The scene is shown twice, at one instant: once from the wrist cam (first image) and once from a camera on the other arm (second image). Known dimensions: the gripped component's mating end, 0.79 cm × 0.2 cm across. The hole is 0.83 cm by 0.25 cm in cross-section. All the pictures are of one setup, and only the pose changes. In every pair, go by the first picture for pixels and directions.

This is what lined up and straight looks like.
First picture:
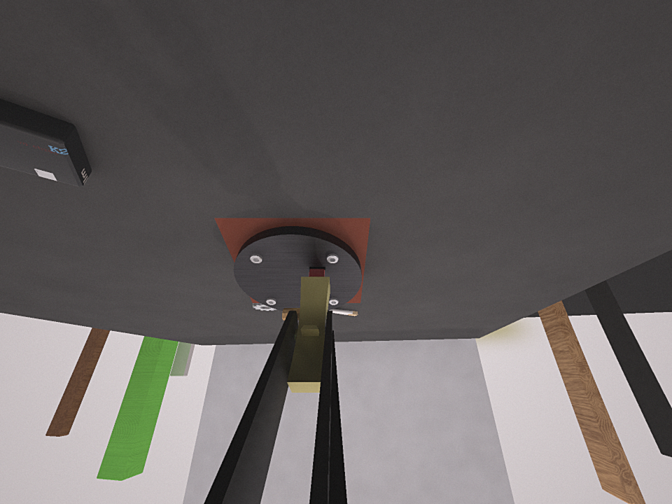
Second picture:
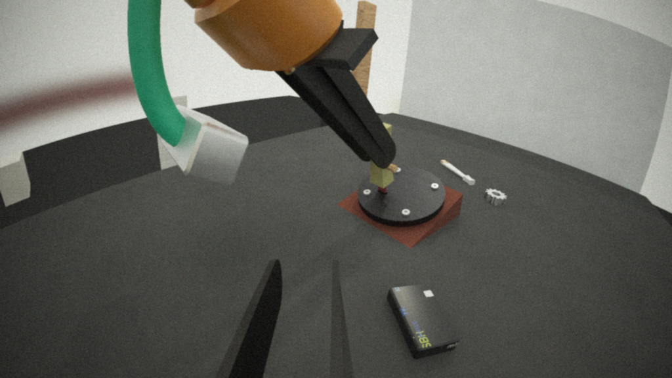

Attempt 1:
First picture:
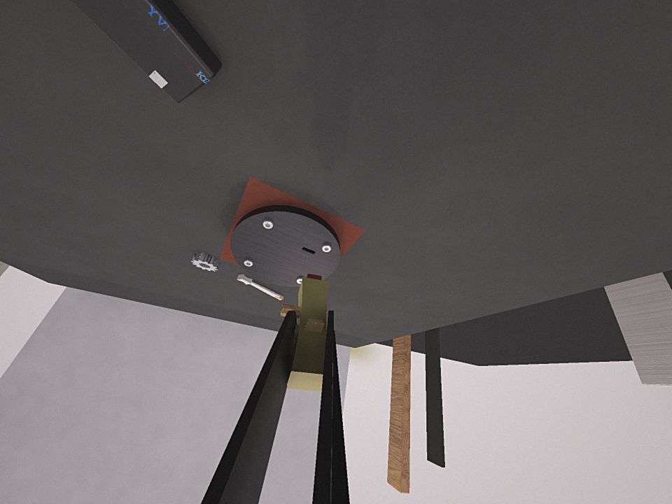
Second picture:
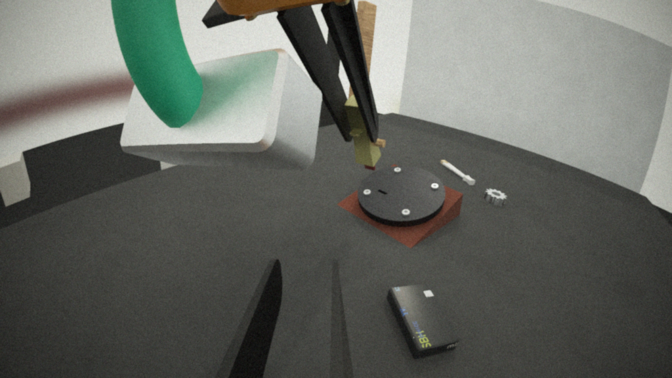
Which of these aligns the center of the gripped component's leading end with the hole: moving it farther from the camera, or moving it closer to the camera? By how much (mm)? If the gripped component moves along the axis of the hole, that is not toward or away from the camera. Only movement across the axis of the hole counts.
Farther, 9.8 mm
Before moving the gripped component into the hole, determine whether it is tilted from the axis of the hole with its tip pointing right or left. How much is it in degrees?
Left, 1°
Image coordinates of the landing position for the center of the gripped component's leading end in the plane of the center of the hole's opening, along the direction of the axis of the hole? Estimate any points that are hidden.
(317, 240)
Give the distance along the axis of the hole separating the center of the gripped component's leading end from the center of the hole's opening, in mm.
27.3 mm

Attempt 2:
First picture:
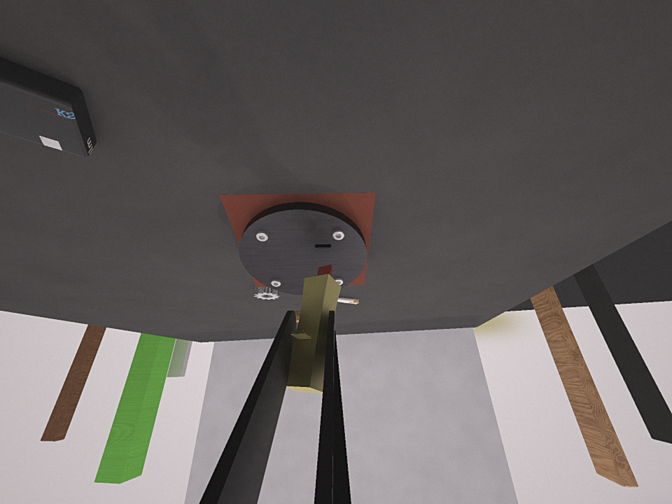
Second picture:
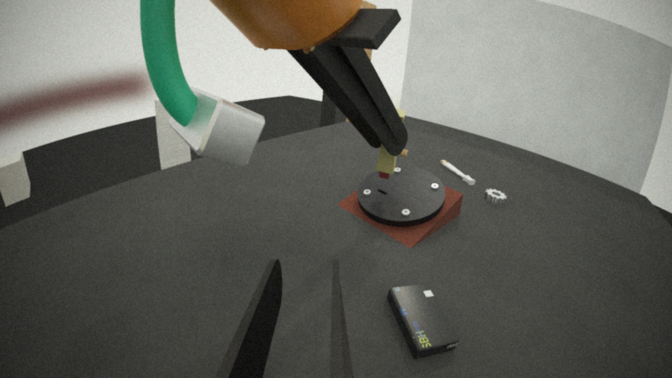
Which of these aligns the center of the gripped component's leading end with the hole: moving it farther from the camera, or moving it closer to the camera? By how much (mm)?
Closer, 3.9 mm
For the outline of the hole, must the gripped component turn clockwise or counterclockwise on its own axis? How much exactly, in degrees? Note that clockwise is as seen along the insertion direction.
Clockwise, 28°
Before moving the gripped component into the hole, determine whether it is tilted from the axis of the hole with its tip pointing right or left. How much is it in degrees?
Right, 8°
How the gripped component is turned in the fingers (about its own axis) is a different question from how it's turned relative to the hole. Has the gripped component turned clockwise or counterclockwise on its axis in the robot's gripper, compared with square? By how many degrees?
Counterclockwise, 28°
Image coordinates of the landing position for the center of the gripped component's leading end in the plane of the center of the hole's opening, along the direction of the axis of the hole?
(325, 251)
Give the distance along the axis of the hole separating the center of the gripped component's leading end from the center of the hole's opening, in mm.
10.6 mm
